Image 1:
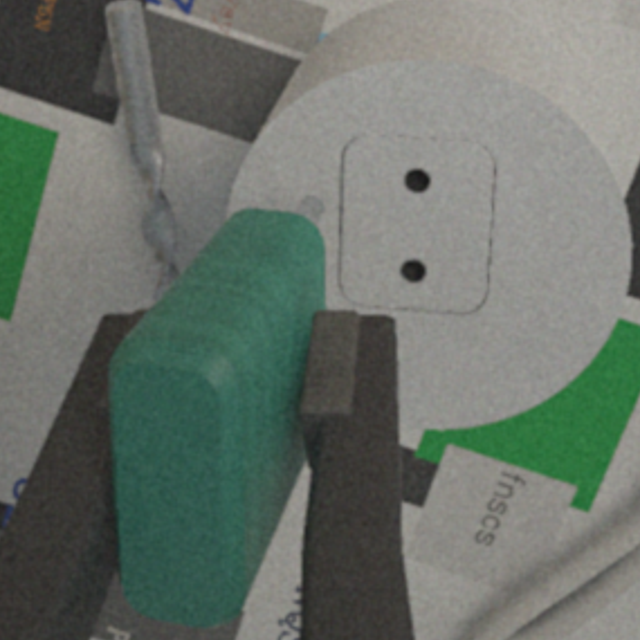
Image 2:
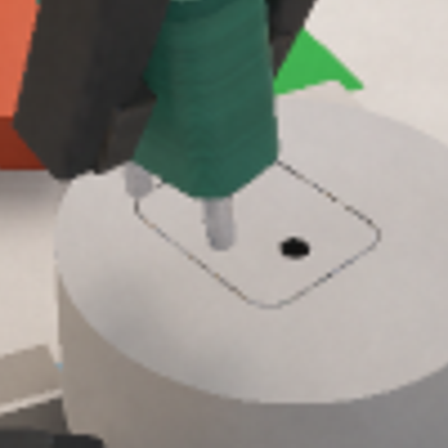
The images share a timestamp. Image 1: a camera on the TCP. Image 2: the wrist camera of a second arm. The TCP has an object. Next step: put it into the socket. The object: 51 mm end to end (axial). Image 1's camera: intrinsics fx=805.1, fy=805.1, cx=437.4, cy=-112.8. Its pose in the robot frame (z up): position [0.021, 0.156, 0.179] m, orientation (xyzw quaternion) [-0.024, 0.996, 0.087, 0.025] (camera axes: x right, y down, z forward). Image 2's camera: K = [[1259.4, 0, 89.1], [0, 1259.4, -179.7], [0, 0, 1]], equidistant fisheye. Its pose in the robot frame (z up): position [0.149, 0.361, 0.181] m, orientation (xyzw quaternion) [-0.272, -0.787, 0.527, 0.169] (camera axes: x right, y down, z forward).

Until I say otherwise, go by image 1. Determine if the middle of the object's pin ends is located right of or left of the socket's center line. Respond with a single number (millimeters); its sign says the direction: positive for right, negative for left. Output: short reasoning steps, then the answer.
Tip at [314, 255], socket at [415, 226]
Gap along the axis ≈ 10.8 mm
Pushed straight in, it lands at [325, 220]
Its miss has a component of 88.7 px left
Scale that way ≈ 5.2 px/mm
Offset = 88.7 / 5.2 = 17.1 mm
Answer: -17.1

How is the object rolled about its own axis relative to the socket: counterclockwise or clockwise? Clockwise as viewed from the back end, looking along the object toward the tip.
counterclockwise

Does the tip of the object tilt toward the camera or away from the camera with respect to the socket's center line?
away

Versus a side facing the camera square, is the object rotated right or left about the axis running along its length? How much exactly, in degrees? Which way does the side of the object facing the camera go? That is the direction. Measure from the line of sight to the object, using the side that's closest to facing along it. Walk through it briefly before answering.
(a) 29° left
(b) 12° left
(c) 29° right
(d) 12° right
Across its tip, its midline runs from [303, 254] to [325, 256]
Square to the camera, that would run from [304, 248] to [323, 261]
So it's rolled about 29° left
Answer: a

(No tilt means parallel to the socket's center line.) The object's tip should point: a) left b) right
a

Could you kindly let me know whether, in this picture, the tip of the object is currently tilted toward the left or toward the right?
The tip is tilted toward the right.
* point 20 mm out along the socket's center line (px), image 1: [405, 296]
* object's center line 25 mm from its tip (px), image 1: [258, 348]
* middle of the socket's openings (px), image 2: [255, 220]
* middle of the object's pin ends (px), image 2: [180, 216]
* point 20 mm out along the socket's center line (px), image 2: [262, 128]
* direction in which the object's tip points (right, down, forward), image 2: [0.16, 0.89, 0.42]
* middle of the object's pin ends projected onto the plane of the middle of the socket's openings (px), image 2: [178, 265]

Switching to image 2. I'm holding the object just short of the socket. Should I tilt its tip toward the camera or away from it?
Toward the camera.

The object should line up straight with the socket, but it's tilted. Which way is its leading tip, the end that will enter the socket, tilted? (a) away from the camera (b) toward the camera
a

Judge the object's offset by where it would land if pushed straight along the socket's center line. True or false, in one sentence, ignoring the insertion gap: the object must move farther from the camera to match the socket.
True, it must move farther from the camera.

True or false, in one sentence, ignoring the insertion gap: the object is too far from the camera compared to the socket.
False, it is not too far from the camera.
